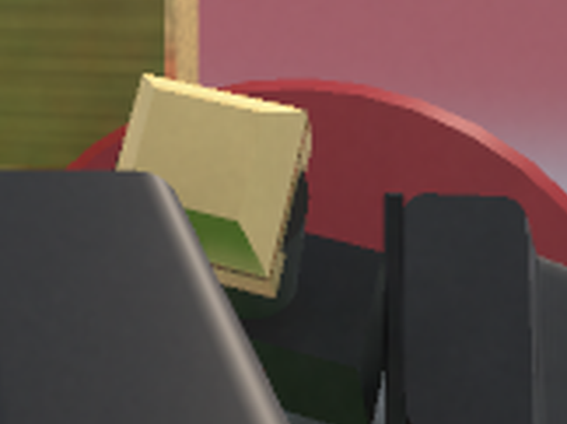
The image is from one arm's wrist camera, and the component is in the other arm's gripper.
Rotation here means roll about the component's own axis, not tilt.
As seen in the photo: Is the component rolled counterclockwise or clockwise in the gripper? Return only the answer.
clockwise
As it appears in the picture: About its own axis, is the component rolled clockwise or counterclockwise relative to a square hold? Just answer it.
clockwise
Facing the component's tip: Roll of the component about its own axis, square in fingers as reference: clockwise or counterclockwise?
clockwise
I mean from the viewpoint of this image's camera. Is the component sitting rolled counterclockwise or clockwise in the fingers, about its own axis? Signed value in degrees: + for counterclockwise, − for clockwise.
-12
